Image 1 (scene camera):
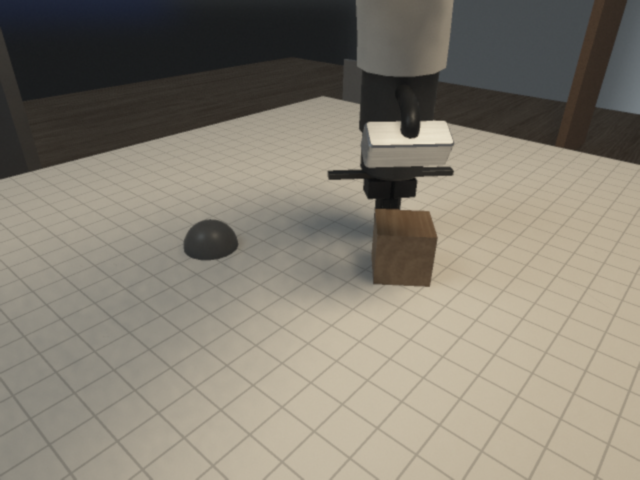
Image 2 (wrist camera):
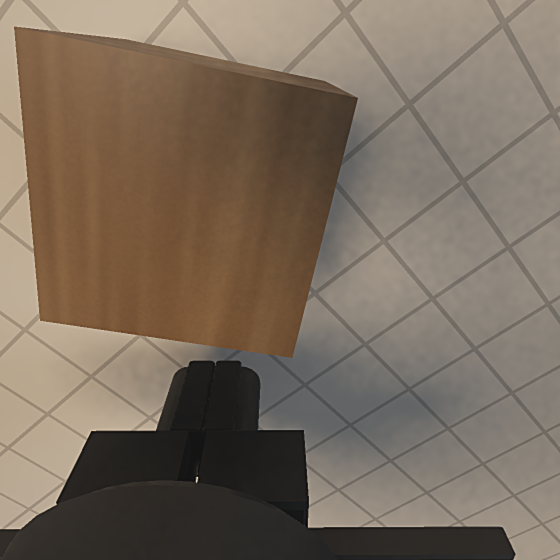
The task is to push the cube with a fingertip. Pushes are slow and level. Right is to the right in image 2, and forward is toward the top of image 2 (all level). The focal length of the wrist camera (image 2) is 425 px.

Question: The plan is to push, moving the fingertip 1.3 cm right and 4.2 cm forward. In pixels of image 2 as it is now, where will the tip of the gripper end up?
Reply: (256, 251)

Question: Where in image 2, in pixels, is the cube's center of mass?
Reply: (201, 184)

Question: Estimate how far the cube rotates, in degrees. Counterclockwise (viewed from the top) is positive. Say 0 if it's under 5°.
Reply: 11

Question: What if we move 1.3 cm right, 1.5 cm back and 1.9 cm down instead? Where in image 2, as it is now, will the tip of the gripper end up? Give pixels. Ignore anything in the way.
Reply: (262, 378)

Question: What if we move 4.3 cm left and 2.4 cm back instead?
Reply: (88, 440)

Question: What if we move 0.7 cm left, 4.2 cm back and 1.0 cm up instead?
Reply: (200, 504)

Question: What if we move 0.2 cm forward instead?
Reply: (216, 376)

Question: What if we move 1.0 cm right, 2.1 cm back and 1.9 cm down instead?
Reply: (254, 391)

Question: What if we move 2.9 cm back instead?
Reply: (223, 449)
